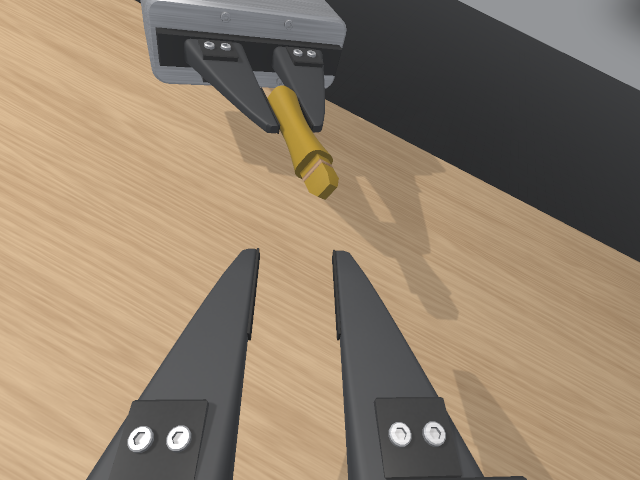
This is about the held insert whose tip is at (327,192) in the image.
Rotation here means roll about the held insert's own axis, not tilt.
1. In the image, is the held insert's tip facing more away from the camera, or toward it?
Toward

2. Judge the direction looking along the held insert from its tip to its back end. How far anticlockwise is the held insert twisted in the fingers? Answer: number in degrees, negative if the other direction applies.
-29

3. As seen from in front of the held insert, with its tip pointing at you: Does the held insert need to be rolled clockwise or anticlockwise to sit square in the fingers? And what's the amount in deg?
Anticlockwise, 29°

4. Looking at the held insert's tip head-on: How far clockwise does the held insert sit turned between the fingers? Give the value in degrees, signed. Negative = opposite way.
29
